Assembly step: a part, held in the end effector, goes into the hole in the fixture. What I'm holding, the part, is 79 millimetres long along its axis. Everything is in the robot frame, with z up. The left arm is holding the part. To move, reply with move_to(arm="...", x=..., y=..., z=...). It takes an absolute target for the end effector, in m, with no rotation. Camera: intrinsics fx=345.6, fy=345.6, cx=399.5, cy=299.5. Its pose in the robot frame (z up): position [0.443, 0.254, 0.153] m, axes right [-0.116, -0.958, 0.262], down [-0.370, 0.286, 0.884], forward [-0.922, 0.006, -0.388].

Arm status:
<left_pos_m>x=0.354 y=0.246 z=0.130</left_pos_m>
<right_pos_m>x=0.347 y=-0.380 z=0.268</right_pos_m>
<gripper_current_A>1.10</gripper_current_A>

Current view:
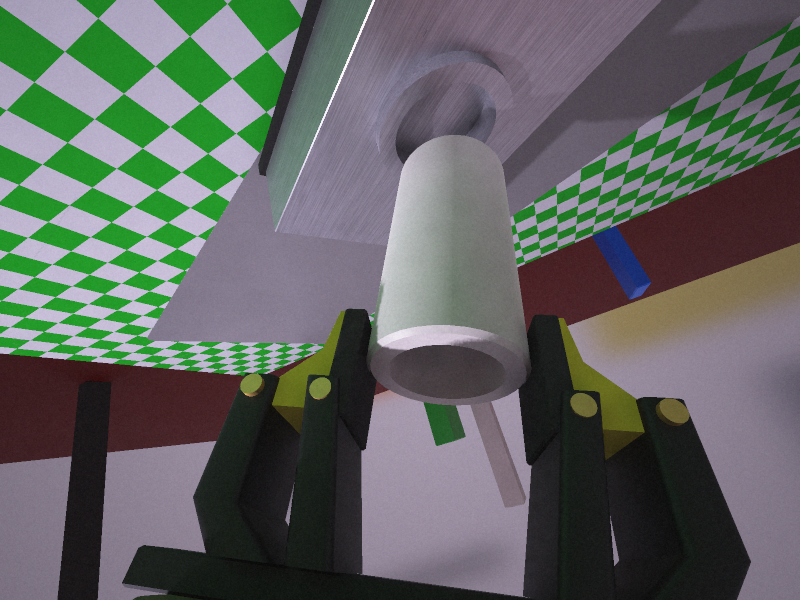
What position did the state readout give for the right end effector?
x=0.347 y=-0.380 z=0.268
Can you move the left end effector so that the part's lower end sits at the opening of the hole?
move_to(arm="left", x=0.362, y=0.242, z=0.113)
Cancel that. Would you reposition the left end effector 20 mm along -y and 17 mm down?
move_to(arm="left", x=0.354, y=0.226, z=0.113)
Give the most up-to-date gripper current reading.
1.10 A
